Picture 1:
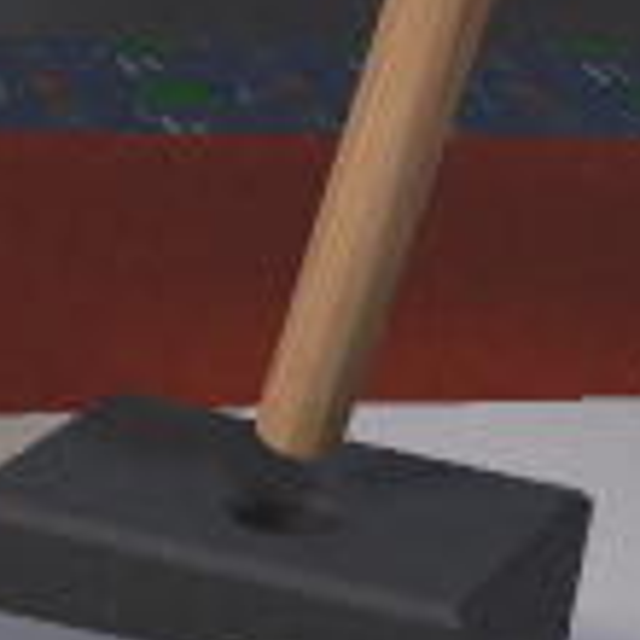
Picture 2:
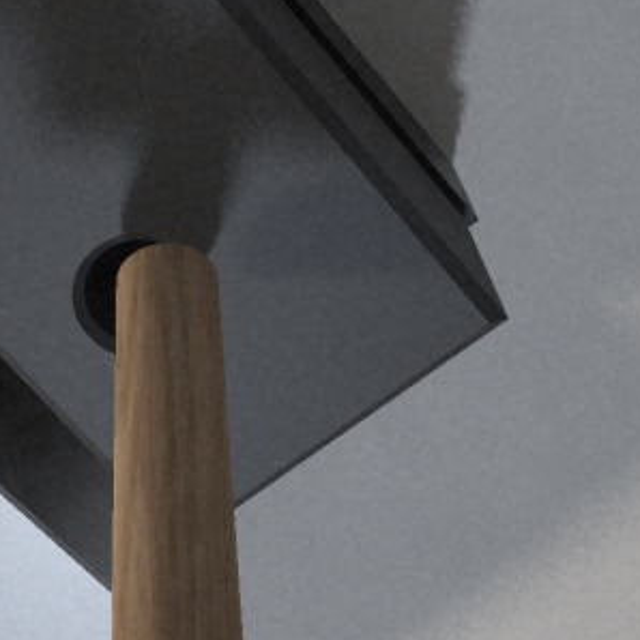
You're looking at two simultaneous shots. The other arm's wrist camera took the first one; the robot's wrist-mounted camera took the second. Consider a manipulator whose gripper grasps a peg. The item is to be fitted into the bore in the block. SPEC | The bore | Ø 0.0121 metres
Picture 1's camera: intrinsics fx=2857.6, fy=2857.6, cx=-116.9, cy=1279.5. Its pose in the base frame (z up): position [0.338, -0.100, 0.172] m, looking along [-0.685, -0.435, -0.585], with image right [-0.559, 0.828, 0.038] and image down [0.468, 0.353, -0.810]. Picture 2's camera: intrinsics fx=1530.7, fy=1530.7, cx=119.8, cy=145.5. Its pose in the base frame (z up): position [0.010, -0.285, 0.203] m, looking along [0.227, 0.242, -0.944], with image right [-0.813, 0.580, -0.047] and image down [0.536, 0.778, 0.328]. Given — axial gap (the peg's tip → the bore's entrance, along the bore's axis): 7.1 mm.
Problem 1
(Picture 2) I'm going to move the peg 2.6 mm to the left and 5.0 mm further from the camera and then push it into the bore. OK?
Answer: Not yet. Swing the peg's back end 2.9 deg to the left and 15.9 deg nearer to the camera, pivoting on its tip. Then make that move, and push it straight in.
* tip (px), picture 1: (298, 432)
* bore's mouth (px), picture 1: (287, 511)
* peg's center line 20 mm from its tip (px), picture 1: (350, 272)
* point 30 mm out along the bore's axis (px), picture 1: (321, 237)
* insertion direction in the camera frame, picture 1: [-0.04, 0.81, 0.58]
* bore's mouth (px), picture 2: (140, 297)
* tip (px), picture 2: (167, 282)
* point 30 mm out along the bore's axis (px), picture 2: (129, 443)
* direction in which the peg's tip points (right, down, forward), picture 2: [0.01, -0.58, 0.82]
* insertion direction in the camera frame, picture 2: [0.05, -0.33, 0.94]
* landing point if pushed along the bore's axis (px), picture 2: (168, 254)
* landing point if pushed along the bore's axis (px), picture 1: (290, 494)
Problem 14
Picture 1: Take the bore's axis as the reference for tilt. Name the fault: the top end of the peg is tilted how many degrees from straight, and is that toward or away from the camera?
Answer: 13.0 degrees toward the camera
